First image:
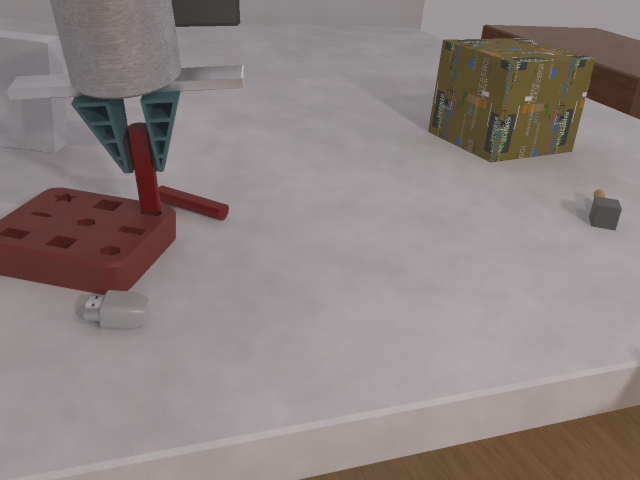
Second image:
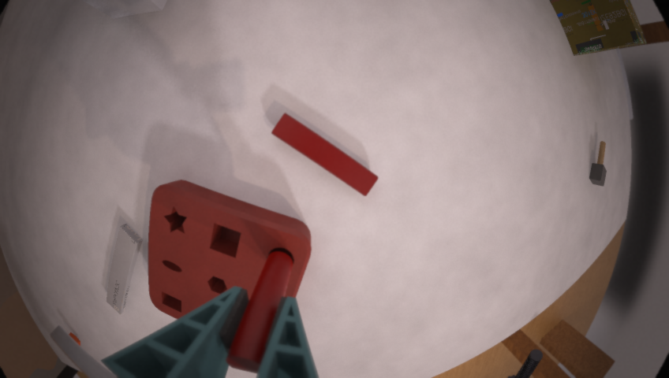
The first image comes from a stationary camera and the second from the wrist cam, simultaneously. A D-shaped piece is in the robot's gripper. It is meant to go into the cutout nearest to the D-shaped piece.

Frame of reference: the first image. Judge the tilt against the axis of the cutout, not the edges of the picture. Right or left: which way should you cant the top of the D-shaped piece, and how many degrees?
Right, 7 degrees
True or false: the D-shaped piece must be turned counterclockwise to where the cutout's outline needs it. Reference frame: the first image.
False
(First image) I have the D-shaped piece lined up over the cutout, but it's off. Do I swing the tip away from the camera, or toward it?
Toward the camera.
